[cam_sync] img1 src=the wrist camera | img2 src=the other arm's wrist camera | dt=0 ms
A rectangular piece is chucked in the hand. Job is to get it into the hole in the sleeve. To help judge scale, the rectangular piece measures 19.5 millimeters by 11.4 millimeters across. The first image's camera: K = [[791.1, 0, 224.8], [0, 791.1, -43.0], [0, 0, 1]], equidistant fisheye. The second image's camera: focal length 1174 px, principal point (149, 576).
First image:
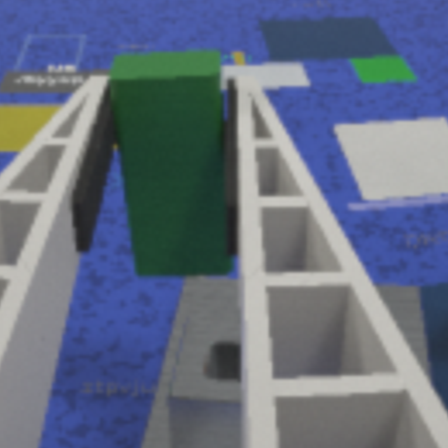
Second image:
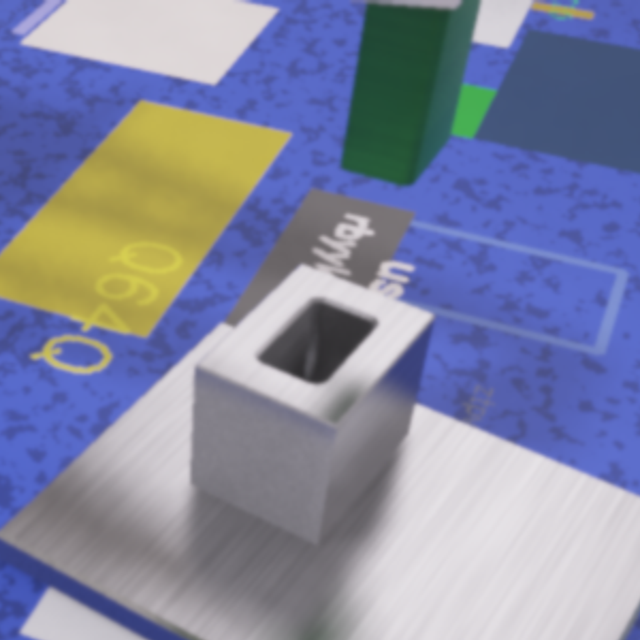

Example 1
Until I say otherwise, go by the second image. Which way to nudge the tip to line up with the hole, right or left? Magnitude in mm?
7.5 mm left

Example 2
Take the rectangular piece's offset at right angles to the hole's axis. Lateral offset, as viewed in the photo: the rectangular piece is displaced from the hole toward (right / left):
Right

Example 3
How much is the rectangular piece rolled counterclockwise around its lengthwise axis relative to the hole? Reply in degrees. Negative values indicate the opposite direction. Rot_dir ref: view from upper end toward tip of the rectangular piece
7

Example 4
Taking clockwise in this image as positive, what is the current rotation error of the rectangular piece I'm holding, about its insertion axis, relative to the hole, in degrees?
-7°

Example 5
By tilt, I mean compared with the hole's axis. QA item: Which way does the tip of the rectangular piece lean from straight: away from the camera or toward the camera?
The tip leans 3° toward the camera.

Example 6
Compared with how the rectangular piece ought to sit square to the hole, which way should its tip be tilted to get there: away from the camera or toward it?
Away from the camera

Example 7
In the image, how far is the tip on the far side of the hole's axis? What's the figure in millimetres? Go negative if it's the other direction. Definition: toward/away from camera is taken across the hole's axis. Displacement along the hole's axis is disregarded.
12.7

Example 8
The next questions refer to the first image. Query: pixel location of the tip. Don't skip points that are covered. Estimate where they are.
(184, 259)

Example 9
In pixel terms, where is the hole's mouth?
(254, 361)

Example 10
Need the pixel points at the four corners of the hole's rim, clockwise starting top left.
(211, 340), (301, 345), (299, 383), (204, 376)

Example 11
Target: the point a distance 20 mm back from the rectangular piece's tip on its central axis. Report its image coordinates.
(176, 176)

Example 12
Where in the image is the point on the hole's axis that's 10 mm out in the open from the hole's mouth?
(255, 328)

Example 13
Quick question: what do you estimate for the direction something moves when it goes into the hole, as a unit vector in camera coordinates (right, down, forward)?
[0.00, 0.96, 0.28]

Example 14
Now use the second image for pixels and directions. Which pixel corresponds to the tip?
(396, 151)

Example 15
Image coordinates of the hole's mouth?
(317, 338)

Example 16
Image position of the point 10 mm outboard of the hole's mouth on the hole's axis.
(324, 286)

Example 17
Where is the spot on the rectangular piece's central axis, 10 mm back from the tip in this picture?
(409, 85)

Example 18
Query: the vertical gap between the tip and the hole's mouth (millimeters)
26.2

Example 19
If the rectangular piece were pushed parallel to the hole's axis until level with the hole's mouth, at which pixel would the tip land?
(370, 297)

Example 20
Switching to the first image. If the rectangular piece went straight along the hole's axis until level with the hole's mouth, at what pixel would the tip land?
(188, 350)
